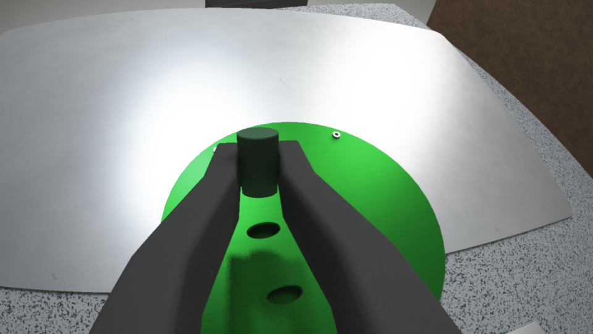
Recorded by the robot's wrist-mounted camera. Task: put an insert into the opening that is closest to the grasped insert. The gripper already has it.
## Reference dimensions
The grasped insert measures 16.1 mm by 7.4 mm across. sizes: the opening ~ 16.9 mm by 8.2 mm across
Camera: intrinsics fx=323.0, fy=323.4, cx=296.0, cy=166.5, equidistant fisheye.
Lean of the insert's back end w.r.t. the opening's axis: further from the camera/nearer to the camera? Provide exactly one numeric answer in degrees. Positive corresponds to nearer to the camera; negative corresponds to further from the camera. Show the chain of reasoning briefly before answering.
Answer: If it were straight, the insert would be seen about 35° from end-on
It's seen about 39° from end-on
Its back end leans 39 - 35 = 4° further from the camera, so its tip points nearer to the camera
So: -4

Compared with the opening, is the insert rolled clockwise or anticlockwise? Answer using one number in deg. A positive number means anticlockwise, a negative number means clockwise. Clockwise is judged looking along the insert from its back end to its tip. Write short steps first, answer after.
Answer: Across its tip, its midline runs from [242, 192] to [277, 191]
Matched to the opening, that would run from [242, 196] to [276, 188]
So it's rolled about 13° clockwise
So: -13

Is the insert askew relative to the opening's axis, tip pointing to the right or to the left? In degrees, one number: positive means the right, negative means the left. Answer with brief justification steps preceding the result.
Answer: Tip at [259, 192]
30 mm back along its center line: [257, 142]
If it were straight, that would be at [266, 147]
The difference has a component of 9.2 px to the left
At about 2.61 px/mm, that's 9.2 / 2.61 = 3.5 mm
Its back end leans asin(3.5 / 30) = 7° that way, so its tip points to the right
So: 7

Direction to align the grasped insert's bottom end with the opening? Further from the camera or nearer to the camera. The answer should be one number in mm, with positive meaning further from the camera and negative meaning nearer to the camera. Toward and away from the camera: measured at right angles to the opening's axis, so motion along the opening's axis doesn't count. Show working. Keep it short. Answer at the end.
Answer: Tip at [259, 192], opening at [263, 230]
Gap along the axis ≈ 25.3 mm
Pushed straight in, it lands at [255, 219]
Its miss has a component of 9.1 px further from the camera
Scale that way ≈ 1.7 px/mm
Offset = 9.1 / 1.7 = 5.4 mm
So: -5.4
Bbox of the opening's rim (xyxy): [247, 222, 279, 238]
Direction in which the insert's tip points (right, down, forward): [-0.06, 0.69, 0.72]
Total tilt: 8°
